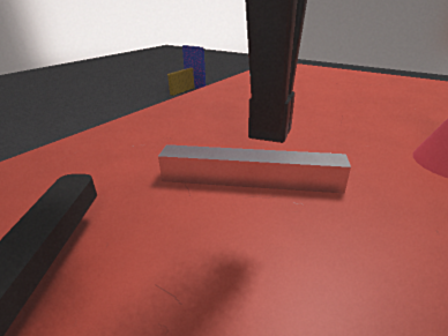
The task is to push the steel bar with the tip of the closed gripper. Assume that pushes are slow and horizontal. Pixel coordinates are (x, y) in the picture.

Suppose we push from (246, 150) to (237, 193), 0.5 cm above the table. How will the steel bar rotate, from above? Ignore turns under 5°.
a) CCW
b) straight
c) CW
a
